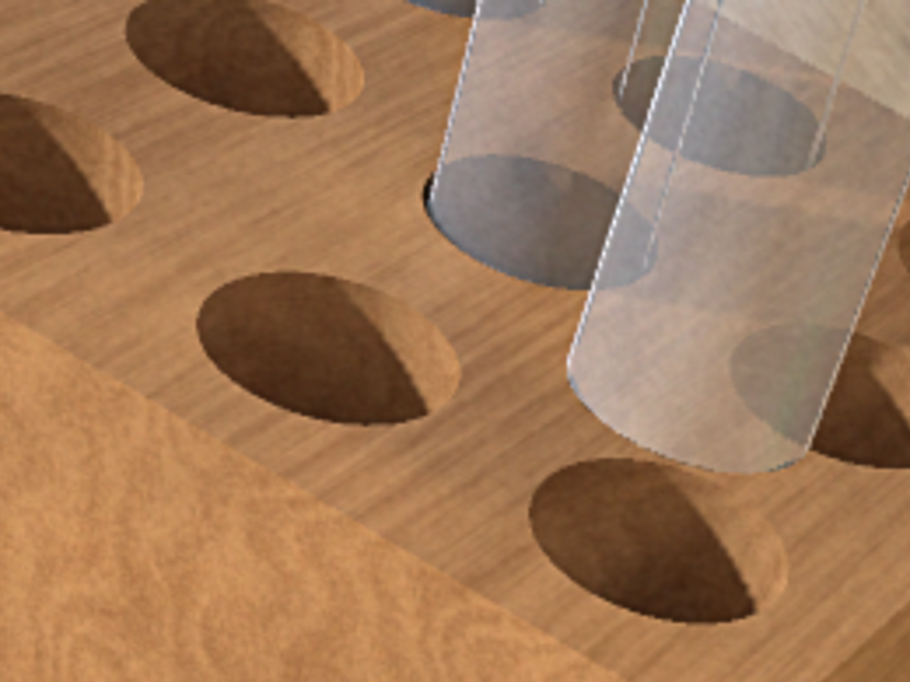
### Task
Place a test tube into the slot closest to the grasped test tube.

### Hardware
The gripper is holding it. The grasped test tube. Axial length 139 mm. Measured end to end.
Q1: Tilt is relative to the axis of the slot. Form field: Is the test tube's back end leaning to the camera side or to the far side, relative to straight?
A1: The back end leans 5° to the far side.
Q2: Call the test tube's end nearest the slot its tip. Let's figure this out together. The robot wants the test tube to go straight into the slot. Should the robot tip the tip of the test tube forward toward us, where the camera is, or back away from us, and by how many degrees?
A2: Back away from us, 5 degrees.
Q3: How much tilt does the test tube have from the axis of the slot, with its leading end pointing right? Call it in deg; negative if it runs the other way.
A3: -2
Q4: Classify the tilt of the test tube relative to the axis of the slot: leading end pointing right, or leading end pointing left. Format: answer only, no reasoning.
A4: left
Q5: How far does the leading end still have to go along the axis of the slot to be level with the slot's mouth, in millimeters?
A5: 17.5 mm
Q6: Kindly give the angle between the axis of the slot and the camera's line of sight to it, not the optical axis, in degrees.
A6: 55°
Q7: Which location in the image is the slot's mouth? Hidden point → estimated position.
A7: (660, 539)
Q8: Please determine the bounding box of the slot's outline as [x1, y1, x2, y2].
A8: [529, 458, 787, 624]
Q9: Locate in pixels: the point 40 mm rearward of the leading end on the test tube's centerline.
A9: (800, 88)
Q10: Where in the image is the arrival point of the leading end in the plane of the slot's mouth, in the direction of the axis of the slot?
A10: (648, 533)
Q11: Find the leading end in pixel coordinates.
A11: (687, 409)
